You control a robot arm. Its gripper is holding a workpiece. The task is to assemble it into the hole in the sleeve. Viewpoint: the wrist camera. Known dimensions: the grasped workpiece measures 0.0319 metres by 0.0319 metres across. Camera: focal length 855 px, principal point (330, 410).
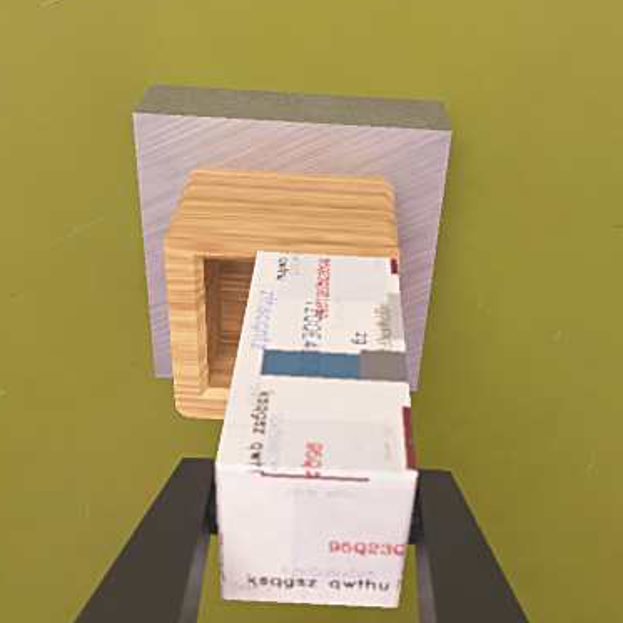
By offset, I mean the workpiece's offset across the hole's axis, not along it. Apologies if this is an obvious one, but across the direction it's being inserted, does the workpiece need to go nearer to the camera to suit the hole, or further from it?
further
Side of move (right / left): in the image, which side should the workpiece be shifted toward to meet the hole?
Left
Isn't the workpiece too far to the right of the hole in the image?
Yes
